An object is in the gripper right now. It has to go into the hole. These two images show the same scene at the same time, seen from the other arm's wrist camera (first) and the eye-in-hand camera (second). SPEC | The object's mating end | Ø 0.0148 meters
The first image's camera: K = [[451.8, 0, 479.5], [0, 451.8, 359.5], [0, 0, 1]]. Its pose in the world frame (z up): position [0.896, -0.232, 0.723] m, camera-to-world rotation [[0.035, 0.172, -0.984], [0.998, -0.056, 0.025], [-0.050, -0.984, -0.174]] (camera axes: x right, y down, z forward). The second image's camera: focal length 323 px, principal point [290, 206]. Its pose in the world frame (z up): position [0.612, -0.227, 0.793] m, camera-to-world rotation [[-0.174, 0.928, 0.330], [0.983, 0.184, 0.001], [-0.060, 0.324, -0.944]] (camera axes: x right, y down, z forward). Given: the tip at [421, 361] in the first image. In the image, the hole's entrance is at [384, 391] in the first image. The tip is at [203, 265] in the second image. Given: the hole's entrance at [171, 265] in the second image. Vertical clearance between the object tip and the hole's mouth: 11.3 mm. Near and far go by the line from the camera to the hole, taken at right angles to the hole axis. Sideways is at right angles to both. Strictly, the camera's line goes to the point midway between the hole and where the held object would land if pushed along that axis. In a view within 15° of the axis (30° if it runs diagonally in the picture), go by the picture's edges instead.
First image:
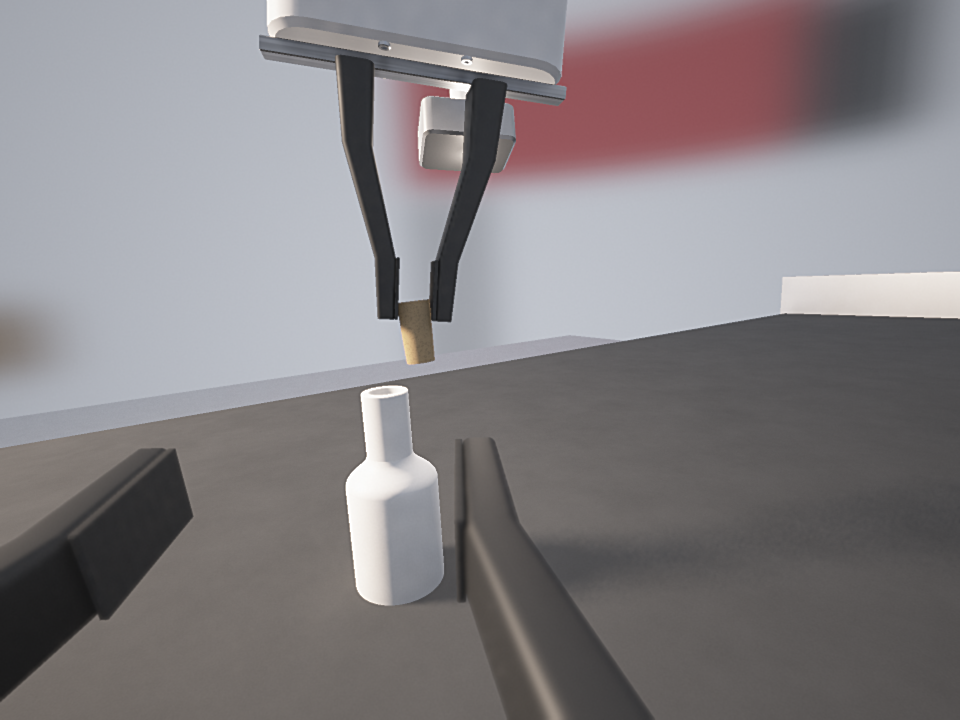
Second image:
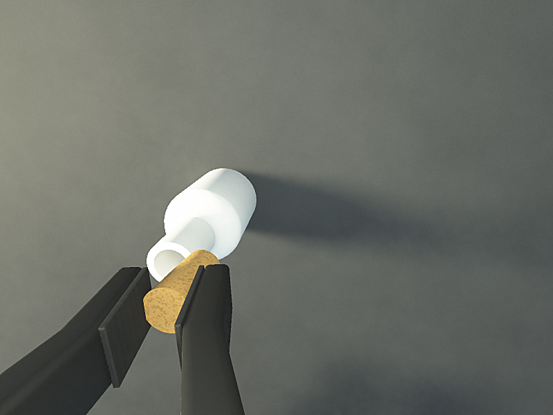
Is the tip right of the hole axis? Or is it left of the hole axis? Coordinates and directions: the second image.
Right
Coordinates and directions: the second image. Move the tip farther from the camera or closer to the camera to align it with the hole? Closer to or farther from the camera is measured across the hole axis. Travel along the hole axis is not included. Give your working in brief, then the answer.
The second image: tip at [203, 265], hole at [171, 265]
The first image: tip at [421, 361], hole at [384, 391]
Let g be the gap along the axis, d the offset away from the second image's camera, and s the offset to the right in the second image
s ≈ 10.6 mm
In the second image it looks -6.8 mm out along the axis: 0.6 g + 0.8 d - 0.05 s = -6.8
In the first image it looks 12.5 mm out along the axis: 0.97 g - 0.18 d - 0.14 s = 12.5
Solving: g = 11.4 mm, d = -16.4 mm
So: Farther
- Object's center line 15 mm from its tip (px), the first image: [416, 330]
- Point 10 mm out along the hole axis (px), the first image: [382, 370]
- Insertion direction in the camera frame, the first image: [0.05, 0.98, 0.17]
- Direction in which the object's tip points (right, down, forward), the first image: [0.11, 0.98, 0.15]
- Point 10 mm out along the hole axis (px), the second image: [160, 277]
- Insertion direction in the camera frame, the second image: [0.06, -0.32, 0.94]
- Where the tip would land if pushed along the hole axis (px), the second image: [211, 252]
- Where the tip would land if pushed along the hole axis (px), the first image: [422, 384]
